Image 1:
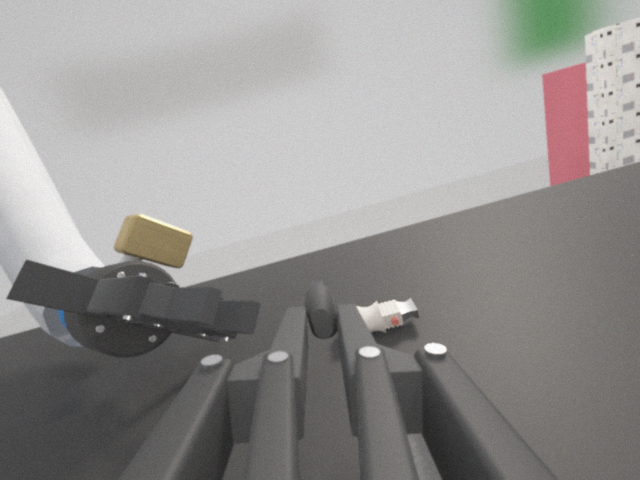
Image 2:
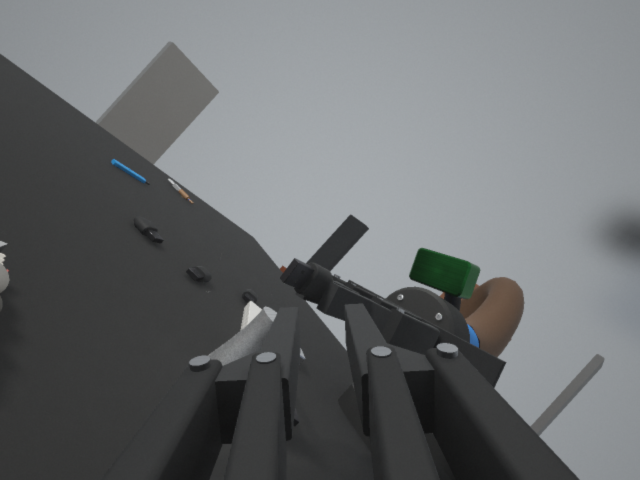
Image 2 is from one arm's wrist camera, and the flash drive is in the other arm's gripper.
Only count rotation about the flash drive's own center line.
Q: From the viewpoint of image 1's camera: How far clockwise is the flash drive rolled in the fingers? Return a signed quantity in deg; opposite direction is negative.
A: -13
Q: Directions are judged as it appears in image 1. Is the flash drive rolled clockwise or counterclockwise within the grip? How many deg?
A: counterclockwise, 13 degrees
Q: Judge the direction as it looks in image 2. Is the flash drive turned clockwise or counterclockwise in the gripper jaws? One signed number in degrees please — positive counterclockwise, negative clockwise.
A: -13
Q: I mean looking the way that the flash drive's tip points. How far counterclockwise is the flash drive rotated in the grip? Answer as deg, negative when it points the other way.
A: 13
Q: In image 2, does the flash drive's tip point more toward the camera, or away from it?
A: toward
